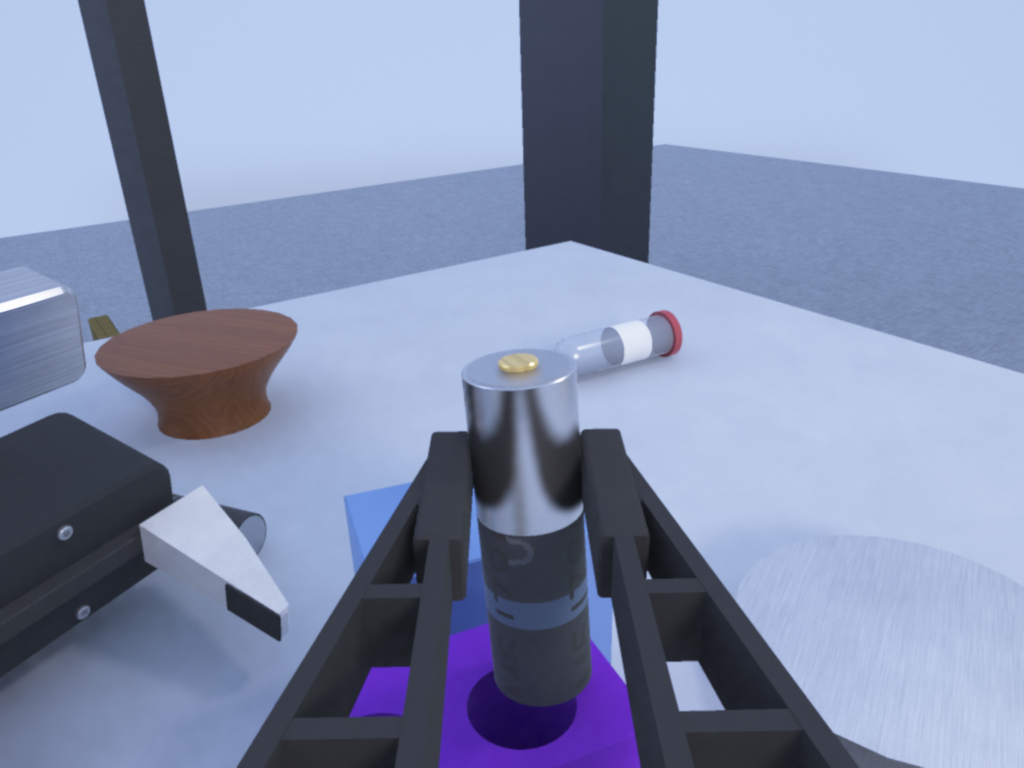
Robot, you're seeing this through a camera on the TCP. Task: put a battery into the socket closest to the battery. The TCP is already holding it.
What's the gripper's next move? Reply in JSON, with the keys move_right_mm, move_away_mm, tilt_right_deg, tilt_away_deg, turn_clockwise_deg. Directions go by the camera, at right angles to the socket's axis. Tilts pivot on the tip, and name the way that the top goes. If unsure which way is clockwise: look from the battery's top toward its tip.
{"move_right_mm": -4.7, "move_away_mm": -5.4, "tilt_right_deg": 3, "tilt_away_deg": -3, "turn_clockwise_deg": 0}
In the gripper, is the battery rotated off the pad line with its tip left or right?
right
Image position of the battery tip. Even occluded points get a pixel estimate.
(542, 671)
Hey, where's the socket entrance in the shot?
(521, 703)
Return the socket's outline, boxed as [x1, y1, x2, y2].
[466, 663, 576, 749]
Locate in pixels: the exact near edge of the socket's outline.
(522, 749)
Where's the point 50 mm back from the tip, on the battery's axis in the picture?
(526, 464)
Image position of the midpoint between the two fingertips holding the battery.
(526, 457)
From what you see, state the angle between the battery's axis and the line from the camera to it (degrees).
48.3°
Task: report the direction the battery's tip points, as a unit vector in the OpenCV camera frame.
[0.08, 0.93, 0.37]
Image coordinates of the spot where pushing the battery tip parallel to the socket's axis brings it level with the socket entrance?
(543, 683)
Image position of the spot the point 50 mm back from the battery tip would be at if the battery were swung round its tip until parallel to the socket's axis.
(538, 469)
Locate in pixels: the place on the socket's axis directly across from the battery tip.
(521, 691)
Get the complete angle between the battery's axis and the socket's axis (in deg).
3.6°
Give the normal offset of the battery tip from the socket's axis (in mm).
7 mm
